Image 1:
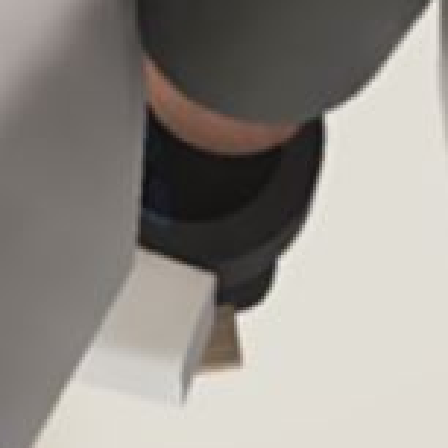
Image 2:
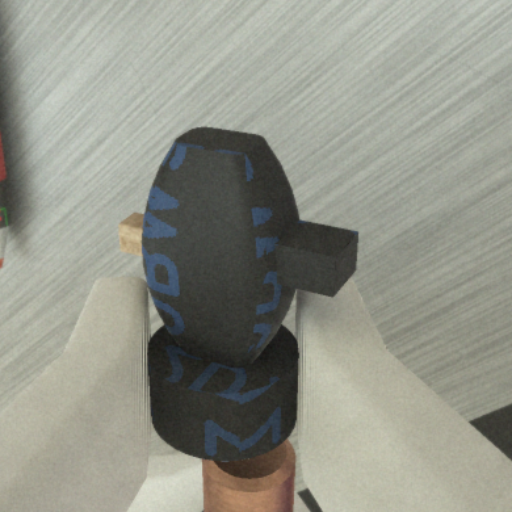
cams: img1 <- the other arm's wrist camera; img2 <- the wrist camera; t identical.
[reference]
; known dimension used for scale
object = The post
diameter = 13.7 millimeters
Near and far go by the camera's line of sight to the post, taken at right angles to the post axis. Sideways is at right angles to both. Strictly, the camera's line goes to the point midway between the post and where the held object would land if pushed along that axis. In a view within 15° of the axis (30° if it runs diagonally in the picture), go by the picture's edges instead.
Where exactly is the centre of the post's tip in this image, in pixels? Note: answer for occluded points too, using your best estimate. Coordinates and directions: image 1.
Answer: (229, 65)
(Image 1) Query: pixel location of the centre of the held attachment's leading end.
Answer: (193, 130)
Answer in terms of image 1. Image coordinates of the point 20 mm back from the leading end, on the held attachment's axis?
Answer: (193, 190)
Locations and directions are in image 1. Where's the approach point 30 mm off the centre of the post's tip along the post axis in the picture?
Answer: (188, 152)
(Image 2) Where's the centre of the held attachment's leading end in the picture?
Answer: (223, 414)
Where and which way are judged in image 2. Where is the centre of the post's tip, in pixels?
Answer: (248, 450)
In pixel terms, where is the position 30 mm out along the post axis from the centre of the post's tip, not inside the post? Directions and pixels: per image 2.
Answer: (248, 283)
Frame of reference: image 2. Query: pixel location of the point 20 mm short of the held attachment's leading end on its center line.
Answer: (221, 291)
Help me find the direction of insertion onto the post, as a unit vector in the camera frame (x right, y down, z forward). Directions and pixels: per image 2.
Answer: [0.08, 0.81, 0.59]
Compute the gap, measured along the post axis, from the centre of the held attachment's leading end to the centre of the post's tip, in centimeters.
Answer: 0.78
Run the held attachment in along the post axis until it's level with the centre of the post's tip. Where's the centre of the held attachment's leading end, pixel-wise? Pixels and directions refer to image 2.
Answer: (224, 453)
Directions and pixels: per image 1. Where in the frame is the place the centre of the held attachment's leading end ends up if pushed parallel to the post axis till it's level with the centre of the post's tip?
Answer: (204, 106)
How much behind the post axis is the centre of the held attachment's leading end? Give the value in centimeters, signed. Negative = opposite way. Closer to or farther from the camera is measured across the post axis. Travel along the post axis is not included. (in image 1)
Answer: -0.36
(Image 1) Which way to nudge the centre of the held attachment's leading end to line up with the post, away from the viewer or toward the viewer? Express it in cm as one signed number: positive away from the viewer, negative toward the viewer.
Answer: +0.36
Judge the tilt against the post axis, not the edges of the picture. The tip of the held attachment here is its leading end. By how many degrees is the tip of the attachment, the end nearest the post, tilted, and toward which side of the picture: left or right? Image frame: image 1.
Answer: 6° to the left
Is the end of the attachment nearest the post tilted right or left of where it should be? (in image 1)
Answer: left
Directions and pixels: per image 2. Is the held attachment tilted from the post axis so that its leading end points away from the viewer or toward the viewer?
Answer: toward
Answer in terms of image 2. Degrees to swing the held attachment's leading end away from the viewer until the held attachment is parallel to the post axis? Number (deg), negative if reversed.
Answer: +6
